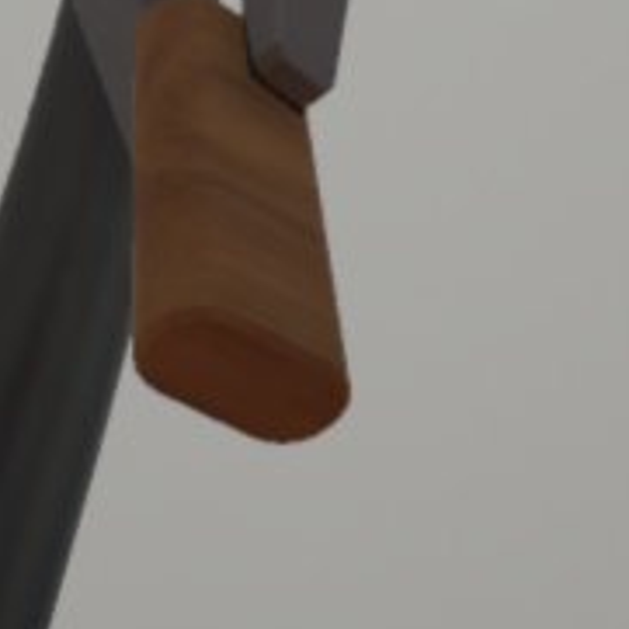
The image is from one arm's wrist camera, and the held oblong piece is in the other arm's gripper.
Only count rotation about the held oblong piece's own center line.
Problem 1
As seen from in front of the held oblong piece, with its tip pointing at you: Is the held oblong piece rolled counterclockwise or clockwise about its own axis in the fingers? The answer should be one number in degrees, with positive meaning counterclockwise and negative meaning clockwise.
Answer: 7
